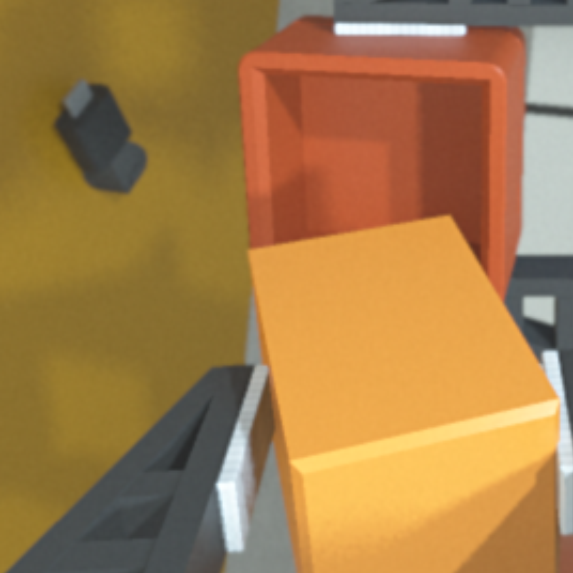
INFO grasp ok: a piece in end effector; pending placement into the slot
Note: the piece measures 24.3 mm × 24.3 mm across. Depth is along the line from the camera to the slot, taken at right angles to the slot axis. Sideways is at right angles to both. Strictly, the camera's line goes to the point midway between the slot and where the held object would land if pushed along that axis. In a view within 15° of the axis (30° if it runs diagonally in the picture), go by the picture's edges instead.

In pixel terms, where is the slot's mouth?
[372, 187]
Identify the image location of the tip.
[357, 314]
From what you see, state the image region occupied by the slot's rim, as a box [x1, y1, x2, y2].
[260, 76, 481, 294]
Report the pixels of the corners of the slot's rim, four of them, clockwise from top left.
[260, 76], [481, 88], [479, 294], [272, 277]
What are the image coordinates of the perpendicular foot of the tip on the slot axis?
[332, 246]
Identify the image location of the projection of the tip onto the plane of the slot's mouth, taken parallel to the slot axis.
[392, 248]
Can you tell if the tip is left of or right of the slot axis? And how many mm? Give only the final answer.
Right, 6.9 mm
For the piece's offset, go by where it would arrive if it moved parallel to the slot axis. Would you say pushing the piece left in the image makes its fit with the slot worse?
No
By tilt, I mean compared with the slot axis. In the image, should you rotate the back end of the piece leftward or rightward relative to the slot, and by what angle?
Leftward, 25°
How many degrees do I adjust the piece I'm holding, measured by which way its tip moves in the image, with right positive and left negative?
25°
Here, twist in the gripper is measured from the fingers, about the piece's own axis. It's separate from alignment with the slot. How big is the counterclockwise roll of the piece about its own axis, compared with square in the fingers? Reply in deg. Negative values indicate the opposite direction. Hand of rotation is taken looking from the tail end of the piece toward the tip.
-1
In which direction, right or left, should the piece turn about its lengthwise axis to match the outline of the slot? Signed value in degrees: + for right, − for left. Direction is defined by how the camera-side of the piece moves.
2
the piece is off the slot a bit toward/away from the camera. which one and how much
away, 6.6 mm
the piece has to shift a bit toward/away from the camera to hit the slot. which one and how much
toward, 6.6 mm
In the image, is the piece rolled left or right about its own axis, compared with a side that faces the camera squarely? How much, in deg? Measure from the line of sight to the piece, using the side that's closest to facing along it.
Right, 12°
